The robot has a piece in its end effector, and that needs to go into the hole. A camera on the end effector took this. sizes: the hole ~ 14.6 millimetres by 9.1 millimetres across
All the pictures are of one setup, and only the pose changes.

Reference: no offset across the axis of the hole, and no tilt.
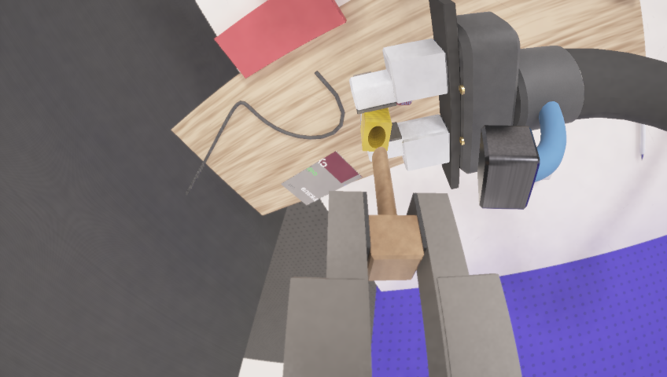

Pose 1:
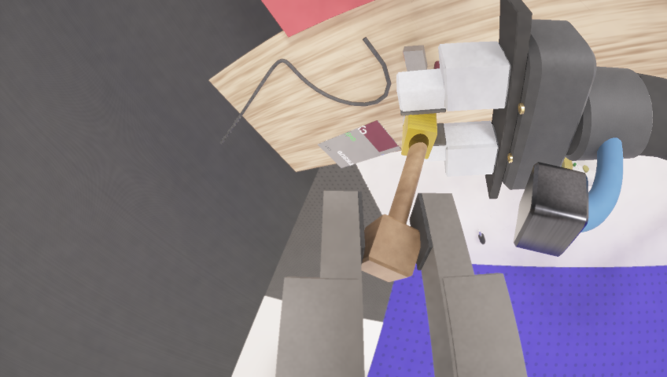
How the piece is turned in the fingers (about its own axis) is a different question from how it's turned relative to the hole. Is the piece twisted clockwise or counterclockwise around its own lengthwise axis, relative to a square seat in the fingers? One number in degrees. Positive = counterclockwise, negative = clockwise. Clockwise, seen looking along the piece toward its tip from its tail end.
-16
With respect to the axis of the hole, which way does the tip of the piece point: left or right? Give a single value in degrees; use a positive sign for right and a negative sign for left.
11
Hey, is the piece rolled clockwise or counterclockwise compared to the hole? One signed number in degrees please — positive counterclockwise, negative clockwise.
-18
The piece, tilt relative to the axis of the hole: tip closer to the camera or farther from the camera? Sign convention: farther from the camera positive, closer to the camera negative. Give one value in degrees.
-2
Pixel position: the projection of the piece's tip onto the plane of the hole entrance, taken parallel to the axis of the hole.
(417, 147)

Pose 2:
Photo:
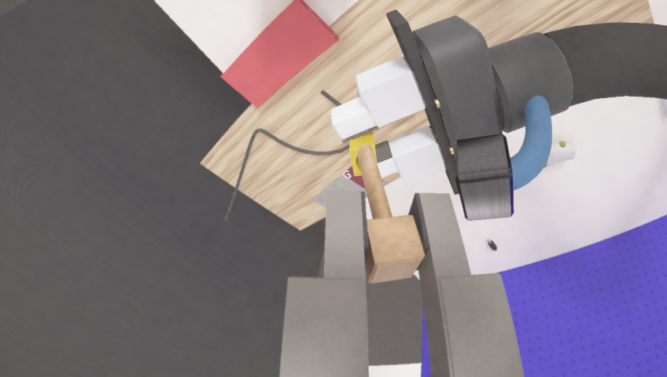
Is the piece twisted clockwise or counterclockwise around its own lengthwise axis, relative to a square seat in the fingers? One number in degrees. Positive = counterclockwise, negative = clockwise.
0
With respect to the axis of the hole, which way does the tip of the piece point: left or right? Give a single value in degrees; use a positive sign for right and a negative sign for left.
-7
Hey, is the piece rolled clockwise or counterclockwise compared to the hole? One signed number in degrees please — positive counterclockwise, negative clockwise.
-12
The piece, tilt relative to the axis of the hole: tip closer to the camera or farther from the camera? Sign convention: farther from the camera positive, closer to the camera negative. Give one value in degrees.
-6
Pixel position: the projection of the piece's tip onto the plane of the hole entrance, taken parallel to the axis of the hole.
(363, 135)

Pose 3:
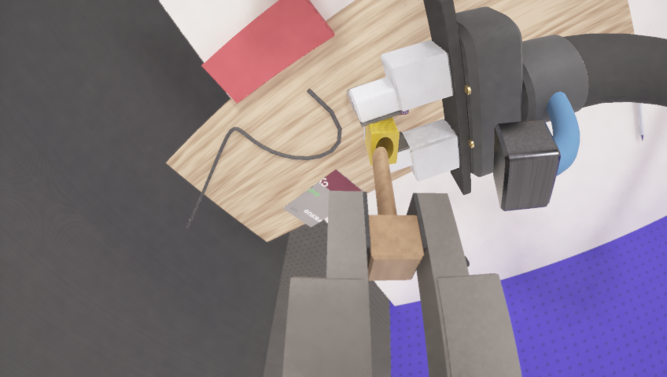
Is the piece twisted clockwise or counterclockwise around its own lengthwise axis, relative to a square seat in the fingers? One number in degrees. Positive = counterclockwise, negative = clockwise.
0
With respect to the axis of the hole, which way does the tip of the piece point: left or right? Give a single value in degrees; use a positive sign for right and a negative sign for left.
5
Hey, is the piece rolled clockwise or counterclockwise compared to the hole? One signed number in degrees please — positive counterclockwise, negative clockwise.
-4
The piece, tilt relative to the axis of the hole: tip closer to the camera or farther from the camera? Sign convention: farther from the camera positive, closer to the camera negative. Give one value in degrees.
-2
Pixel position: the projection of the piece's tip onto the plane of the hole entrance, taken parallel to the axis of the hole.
(378, 151)

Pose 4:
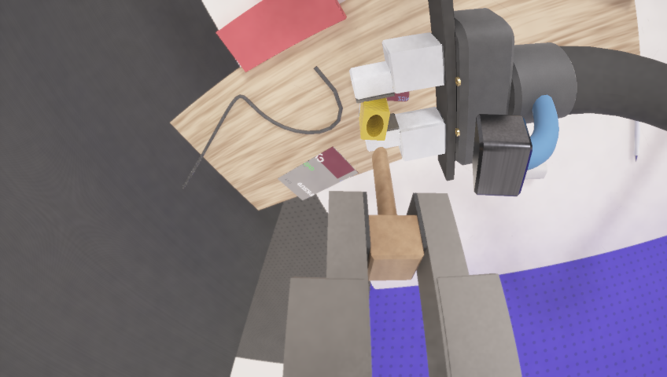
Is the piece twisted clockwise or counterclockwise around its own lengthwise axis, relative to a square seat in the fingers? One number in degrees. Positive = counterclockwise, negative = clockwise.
0
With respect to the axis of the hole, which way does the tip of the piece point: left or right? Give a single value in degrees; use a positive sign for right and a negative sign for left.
0
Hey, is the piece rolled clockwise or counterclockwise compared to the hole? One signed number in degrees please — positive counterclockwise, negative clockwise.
1
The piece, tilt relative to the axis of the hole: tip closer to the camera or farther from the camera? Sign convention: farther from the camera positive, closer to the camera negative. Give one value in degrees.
0
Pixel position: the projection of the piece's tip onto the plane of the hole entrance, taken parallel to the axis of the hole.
(375, 128)

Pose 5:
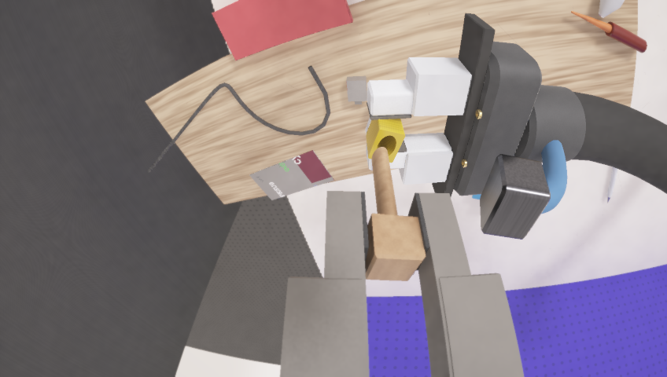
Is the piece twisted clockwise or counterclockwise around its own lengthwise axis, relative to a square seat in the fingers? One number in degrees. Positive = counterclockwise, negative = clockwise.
-6
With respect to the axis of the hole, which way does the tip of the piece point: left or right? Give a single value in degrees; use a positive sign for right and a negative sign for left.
0
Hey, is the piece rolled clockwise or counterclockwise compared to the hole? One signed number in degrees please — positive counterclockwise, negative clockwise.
5
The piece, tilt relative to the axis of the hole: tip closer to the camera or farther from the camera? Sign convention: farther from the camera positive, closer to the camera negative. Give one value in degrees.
0
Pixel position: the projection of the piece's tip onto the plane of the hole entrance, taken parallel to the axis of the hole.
(378, 146)

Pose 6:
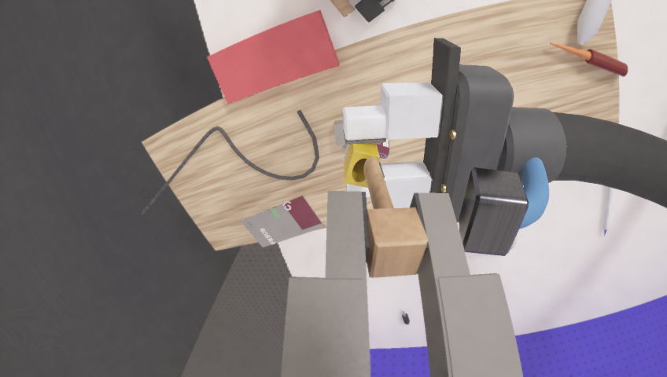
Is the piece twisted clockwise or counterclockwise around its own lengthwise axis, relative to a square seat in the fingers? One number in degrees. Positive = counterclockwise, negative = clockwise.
0
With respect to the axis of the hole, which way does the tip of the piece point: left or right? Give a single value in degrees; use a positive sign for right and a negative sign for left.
-4
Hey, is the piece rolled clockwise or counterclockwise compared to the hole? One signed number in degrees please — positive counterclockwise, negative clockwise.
12
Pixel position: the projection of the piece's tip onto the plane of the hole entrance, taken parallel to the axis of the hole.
(370, 164)

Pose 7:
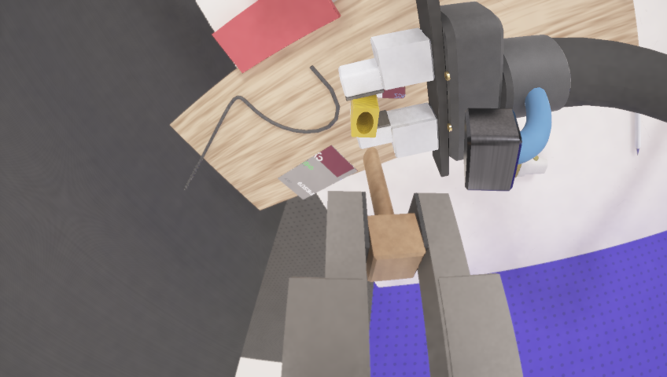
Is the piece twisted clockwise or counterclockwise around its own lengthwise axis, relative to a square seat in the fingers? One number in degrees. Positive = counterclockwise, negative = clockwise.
0
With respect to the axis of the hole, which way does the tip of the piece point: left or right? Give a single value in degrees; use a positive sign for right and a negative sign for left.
-5
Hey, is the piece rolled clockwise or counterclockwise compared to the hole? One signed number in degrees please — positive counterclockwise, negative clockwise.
0
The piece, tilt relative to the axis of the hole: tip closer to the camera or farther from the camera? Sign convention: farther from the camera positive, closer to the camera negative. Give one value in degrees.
0
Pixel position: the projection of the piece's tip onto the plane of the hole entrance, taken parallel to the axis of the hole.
(367, 127)
